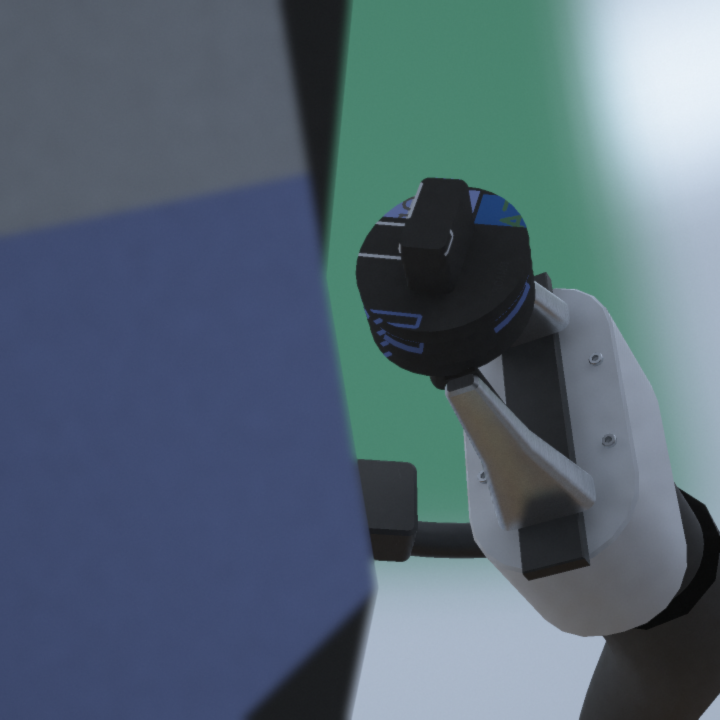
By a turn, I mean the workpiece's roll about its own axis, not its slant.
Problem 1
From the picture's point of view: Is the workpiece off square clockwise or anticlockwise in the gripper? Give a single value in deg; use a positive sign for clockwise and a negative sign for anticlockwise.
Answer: 17
